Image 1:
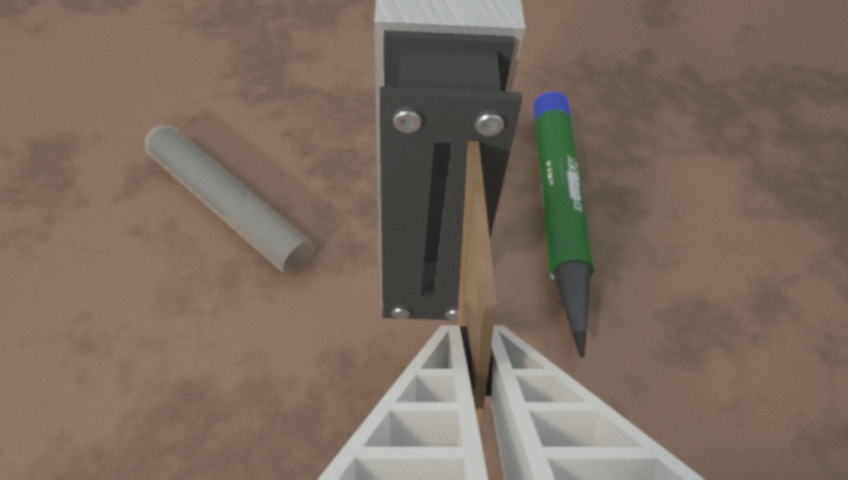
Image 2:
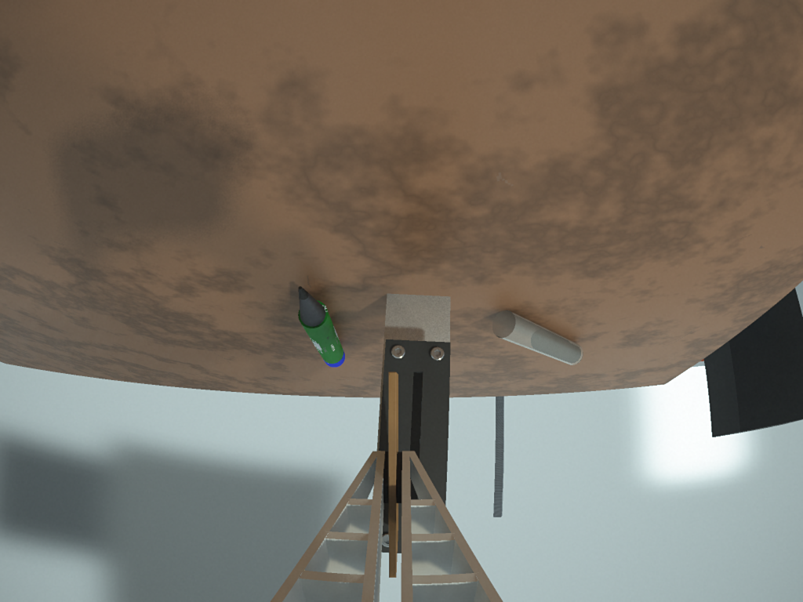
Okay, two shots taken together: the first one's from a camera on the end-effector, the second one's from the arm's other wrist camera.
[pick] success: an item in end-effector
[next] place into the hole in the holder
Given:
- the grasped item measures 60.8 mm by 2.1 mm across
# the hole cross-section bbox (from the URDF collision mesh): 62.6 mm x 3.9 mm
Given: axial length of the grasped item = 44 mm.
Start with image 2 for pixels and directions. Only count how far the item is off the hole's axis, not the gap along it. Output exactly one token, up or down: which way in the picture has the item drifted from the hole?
down
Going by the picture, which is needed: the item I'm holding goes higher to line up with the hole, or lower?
higher
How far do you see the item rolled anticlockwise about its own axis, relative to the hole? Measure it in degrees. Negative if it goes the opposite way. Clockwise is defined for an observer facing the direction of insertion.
3
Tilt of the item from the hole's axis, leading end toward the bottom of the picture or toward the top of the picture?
Up
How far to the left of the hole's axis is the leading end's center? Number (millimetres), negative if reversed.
7.6
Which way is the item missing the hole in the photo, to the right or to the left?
It's missing it to the left.
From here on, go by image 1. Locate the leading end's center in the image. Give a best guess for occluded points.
(466, 247)
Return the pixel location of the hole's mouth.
(434, 233)
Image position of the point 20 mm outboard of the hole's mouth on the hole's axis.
(434, 304)
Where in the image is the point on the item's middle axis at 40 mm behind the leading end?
(476, 393)
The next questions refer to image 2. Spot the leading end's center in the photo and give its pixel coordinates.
(395, 453)
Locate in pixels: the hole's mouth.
(415, 447)
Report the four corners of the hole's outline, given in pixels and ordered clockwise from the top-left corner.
(413, 371), (423, 371), (416, 525), (406, 525)
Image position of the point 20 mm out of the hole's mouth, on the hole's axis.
(416, 446)
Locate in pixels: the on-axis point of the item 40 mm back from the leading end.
(392, 478)
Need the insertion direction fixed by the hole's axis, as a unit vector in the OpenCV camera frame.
[-0.01, 0.38, 0.92]
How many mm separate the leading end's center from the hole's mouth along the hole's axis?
5.9 mm
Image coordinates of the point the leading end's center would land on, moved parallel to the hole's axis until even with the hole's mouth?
(395, 453)
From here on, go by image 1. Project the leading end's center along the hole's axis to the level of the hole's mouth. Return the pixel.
(465, 227)
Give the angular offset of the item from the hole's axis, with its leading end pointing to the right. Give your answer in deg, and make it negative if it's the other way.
-1
